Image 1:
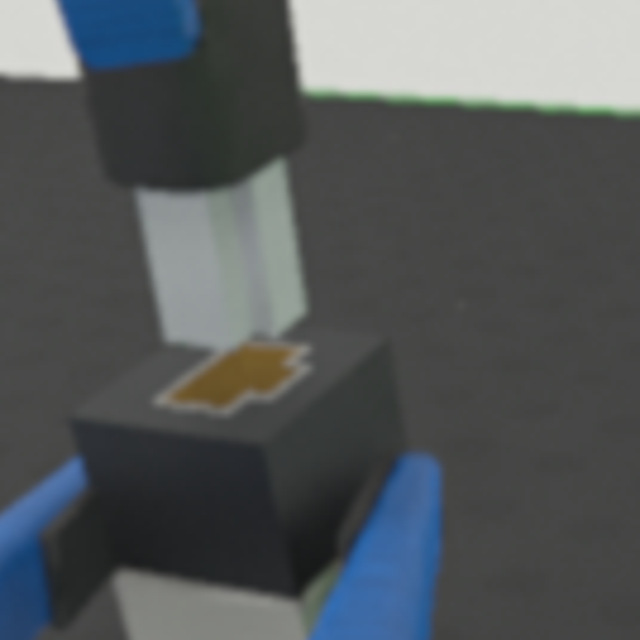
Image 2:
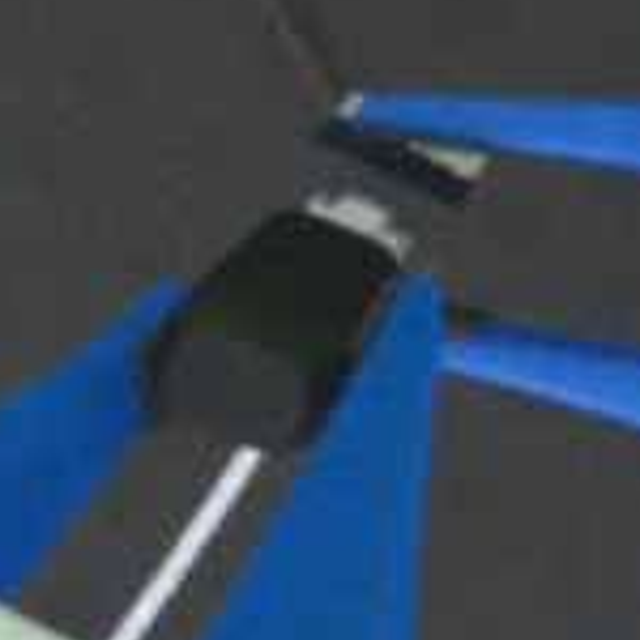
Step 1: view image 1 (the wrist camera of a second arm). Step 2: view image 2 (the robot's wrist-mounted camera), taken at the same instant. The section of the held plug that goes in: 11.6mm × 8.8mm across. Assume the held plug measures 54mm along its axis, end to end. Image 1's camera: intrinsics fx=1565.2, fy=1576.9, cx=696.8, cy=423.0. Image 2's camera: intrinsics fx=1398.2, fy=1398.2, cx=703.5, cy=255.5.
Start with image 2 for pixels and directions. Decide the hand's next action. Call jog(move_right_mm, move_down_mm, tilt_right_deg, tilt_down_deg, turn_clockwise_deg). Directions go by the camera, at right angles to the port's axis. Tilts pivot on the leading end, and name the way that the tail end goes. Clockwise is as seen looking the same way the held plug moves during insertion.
jog(-0.8, 1.5, -1, 3, 3)
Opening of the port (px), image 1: (233, 374)
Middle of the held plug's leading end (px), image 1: (236, 318)
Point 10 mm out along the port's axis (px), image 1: (210, 272)
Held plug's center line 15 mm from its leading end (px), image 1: (208, 156)
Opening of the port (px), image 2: (352, 241)
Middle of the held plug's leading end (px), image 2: (348, 243)
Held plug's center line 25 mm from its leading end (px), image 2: (304, 299)
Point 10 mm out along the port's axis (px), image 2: (335, 265)
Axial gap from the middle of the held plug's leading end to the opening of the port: 5.8 mm
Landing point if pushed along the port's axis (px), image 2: (357, 230)
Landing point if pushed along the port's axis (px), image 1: (249, 376)

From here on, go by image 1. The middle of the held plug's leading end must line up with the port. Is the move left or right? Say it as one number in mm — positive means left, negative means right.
1.3

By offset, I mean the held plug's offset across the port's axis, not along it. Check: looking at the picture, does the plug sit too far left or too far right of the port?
Too far right
